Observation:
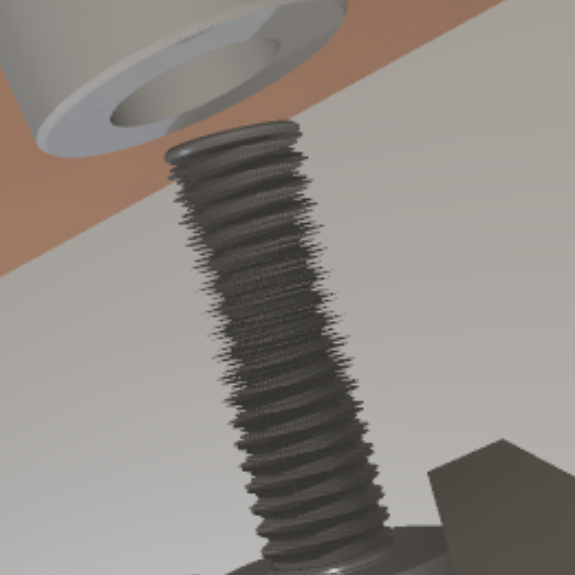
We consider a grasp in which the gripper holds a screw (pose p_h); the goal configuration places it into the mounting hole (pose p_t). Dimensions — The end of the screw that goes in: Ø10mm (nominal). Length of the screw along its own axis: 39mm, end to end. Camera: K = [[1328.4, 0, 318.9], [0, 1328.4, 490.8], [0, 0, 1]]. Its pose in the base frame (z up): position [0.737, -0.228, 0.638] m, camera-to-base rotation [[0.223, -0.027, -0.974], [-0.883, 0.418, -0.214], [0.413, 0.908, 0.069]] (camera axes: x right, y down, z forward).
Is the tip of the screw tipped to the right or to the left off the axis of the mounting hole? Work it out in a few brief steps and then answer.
Tip at (230, 137)
30 mm back along its center line: (329, 552)
If it were straight, that would be at (408, 531)
The difference has a component of 80.8 px to the left
At about 13.98 px/mm, that's 80.8 / 13.98 = 5.8 mm
Its tail end leans asin(5.8 / 30) = 11° that way, so its tip points to the right
Answer: Right
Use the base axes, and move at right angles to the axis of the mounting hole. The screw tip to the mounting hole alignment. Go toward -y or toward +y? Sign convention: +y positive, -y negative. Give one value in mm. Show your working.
Move to the right ≈ -0.6 mm, along [0.26, -0.97, 0.00]
Move further from the camera ≈ -10.6 mm, along [-0.97, -0.26, 0.00]
y: -0.6 × -0.97 + -10.6 × -0.26 = 3.3 mm
Answer: 3.3
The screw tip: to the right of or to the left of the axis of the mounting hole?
Right
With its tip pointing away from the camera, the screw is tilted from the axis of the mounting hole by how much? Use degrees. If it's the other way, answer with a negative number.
-4
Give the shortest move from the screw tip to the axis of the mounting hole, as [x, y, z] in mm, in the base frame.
[10.1, 3.4, 0.0]
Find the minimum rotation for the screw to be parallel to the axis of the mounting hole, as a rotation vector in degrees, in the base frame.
[10, 7, 0]
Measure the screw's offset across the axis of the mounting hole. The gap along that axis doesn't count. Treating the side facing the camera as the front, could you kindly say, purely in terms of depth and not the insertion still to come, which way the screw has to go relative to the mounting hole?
Toward the front
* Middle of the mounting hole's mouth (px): (195, 84)
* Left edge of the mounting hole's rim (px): (111, 123)
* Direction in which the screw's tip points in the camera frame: [-0.23, -0.96, -0.15]
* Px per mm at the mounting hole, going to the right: 16.4
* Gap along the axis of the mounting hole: 1.7 mm
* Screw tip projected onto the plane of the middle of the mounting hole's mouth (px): (220, 114)
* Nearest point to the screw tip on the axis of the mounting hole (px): (207, 110)
